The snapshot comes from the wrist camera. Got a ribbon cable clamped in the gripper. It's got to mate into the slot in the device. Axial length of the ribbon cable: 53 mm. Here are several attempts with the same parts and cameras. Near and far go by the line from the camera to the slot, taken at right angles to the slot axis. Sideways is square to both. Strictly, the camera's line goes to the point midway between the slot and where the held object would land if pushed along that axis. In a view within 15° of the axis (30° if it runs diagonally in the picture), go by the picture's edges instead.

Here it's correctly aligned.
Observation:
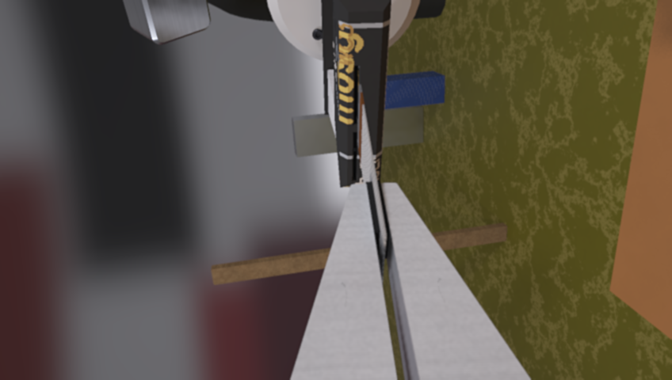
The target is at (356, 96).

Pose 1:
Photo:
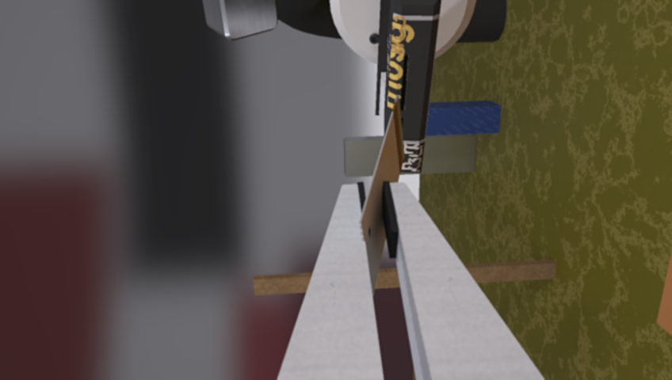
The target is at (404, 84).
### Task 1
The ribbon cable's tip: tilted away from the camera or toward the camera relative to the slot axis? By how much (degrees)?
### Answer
3.6 deg away
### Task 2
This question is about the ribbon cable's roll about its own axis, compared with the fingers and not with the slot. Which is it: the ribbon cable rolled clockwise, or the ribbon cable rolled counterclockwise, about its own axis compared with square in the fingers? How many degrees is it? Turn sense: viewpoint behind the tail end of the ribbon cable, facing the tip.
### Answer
8.7 deg counterclockwise
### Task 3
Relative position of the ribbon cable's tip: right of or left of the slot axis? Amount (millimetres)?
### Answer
1.8 mm left
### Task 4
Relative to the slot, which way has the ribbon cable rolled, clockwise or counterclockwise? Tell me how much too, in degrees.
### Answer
9.4 deg counterclockwise
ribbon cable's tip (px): (400, 125)
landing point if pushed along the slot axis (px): (398, 84)

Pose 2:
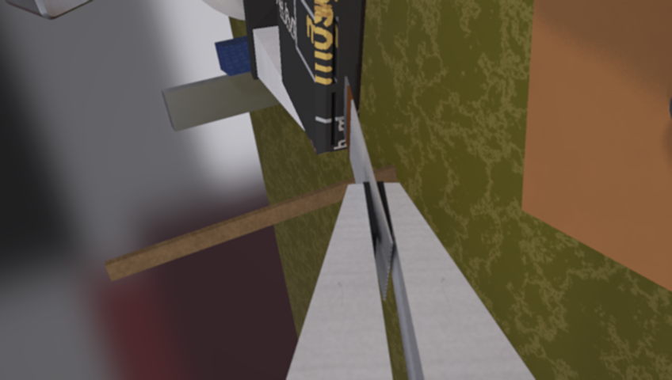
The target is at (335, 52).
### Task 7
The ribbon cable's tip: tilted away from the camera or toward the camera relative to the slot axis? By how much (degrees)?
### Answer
5.3 deg away
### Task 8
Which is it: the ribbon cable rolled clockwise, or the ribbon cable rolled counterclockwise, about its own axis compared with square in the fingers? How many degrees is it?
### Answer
0.6 deg clockwise
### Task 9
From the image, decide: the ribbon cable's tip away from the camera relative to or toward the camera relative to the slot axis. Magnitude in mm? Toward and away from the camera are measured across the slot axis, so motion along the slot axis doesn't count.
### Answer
11.1 mm away
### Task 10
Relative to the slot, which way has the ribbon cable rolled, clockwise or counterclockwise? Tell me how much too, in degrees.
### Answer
0.8 deg counterclockwise
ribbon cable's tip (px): (345, 106)
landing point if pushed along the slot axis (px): (337, 92)

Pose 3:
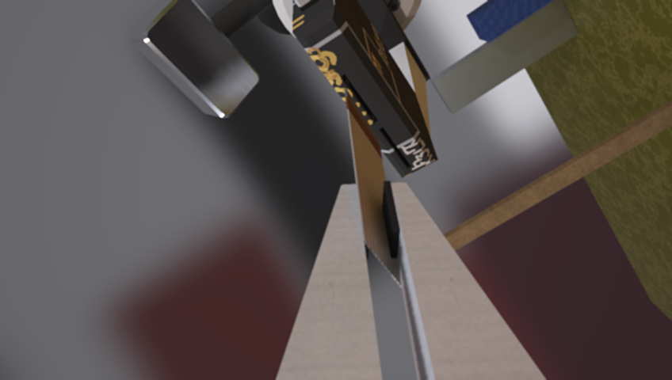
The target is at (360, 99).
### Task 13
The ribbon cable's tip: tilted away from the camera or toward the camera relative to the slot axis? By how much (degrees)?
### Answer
1.3 deg away
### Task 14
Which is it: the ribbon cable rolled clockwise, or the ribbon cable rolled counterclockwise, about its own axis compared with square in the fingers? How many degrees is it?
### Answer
29.9 deg counterclockwise
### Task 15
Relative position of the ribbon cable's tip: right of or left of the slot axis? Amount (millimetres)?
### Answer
0.3 mm left
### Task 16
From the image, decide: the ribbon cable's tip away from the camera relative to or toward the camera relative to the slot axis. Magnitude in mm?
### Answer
2.1 mm toward
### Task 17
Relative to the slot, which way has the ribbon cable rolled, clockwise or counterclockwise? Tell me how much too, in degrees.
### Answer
2.7 deg clockwise
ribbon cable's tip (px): (361, 114)
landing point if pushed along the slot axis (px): (358, 93)

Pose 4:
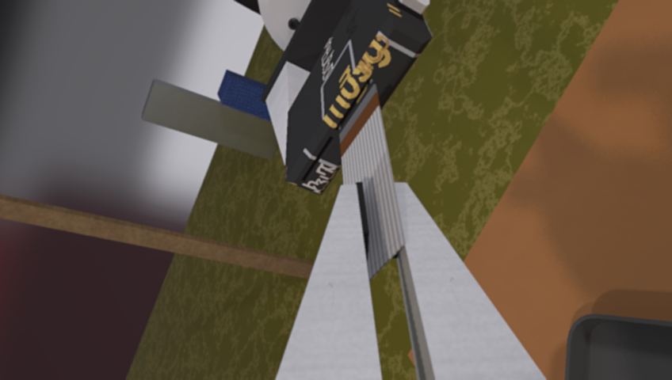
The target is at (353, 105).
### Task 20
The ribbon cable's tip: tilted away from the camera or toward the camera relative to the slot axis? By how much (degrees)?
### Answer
2.1 deg toward
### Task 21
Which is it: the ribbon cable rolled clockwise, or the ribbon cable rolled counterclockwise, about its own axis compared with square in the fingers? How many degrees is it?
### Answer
29.6 deg clockwise
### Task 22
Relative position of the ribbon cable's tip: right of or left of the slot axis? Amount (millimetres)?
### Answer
0.7 mm right
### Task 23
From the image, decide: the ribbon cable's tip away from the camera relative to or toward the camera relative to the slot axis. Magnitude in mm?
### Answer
2.8 mm toward
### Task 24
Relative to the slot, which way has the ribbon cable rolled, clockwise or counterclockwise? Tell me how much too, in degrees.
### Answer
0.4 deg counterclockwise
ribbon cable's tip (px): (356, 110)
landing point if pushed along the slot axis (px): (354, 96)

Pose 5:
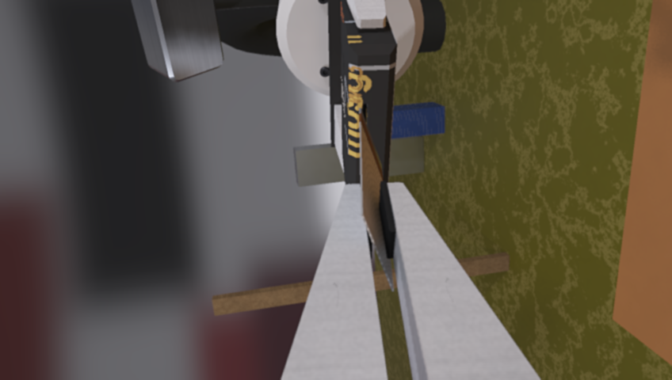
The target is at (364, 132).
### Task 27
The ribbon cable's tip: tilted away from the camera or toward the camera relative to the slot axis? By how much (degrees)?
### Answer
8.7 deg away
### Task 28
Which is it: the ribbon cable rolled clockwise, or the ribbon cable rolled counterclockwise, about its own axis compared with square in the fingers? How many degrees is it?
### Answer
19.4 deg counterclockwise
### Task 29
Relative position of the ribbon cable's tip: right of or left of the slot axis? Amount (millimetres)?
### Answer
1.3 mm right
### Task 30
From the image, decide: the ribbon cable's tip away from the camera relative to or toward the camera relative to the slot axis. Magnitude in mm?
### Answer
5.5 mm toward
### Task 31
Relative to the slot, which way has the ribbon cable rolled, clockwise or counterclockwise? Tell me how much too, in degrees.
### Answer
19.7 deg counterclockwise
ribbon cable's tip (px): (370, 137)
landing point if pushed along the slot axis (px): (366, 115)

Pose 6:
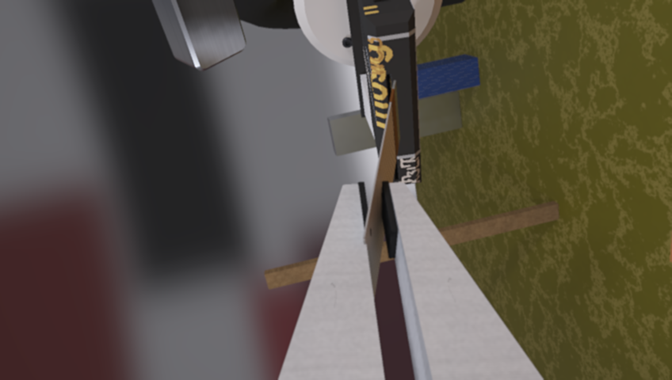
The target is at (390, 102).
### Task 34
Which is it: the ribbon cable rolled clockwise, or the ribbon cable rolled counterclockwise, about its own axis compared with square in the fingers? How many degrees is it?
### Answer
8.0 deg counterclockwise
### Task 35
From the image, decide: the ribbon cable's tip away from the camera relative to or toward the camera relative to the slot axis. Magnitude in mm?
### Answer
7.6 mm toward
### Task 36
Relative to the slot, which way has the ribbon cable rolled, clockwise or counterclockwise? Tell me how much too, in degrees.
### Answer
0.1 deg counterclockwise
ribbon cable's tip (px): (397, 110)
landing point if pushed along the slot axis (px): (388, 79)

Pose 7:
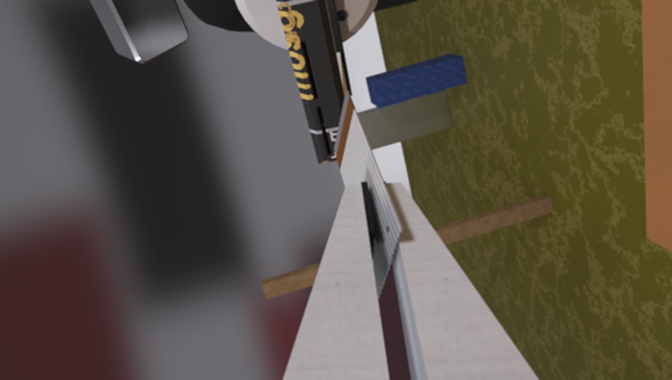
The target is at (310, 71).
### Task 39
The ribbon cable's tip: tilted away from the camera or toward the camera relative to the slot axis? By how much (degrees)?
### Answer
1.2 deg away
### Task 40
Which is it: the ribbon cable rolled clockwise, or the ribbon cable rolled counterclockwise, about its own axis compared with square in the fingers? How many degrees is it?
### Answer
11.3 deg clockwise
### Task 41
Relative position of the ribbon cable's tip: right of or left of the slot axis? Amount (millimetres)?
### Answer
6.5 mm right
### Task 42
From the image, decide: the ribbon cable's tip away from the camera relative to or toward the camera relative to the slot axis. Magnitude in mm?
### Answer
5.5 mm away
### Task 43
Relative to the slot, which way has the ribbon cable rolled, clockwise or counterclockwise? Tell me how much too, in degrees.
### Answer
21.3 deg clockwise
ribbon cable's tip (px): (340, 120)
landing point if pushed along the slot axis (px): (334, 85)
